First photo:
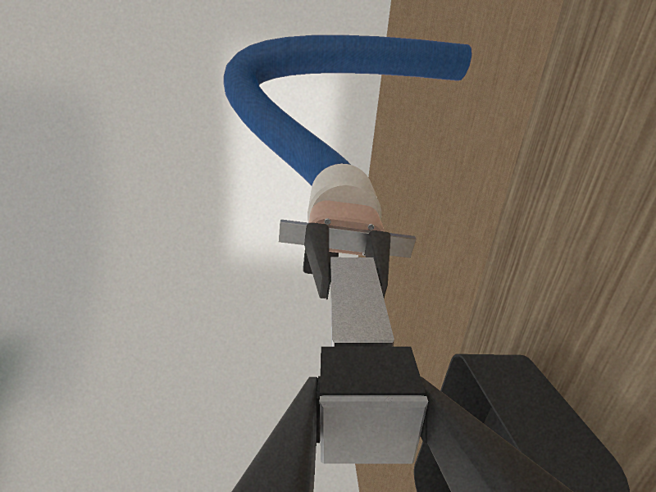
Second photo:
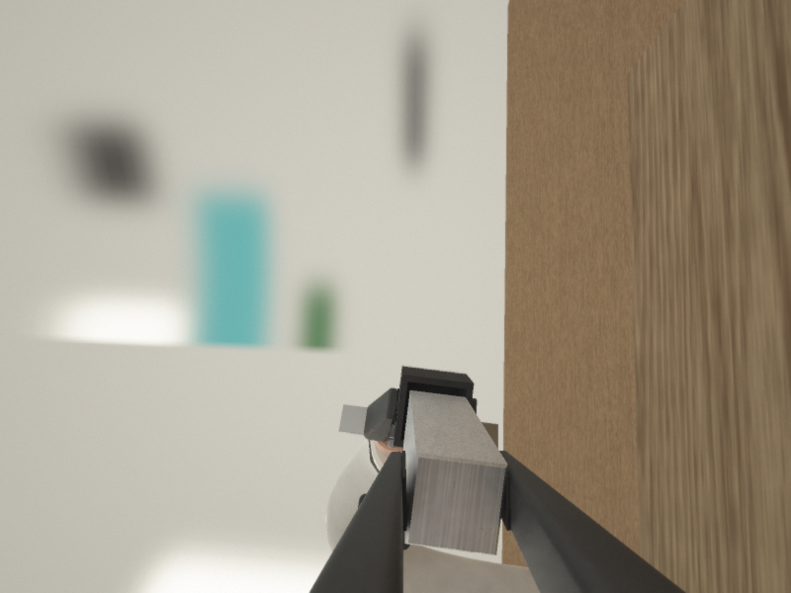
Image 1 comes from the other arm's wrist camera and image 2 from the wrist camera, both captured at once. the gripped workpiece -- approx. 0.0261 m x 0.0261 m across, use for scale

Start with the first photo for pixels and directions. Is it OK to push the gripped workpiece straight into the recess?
Yes. It's lined up and straight, so slide it straight in.
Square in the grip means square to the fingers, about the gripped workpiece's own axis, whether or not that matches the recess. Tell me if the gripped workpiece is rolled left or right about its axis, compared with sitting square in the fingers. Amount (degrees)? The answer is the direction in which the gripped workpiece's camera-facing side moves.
left, 7.8°
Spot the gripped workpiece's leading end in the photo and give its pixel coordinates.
x=361, y=363
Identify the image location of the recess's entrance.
x=363, y=377
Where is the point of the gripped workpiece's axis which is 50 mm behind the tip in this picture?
x=353, y=294
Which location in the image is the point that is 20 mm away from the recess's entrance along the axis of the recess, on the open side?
x=359, y=341
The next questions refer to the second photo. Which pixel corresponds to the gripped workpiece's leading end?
x=434, y=420
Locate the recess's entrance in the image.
x=433, y=414
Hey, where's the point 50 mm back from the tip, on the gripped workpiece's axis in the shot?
x=447, y=470
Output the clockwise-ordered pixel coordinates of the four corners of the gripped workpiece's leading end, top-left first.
x=411, y=391, x=463, y=398, x=457, y=449, x=405, y=443
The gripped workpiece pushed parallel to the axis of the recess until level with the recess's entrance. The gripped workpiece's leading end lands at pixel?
x=433, y=416
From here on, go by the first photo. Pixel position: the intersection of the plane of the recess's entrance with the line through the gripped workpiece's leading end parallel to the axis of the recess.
x=363, y=375
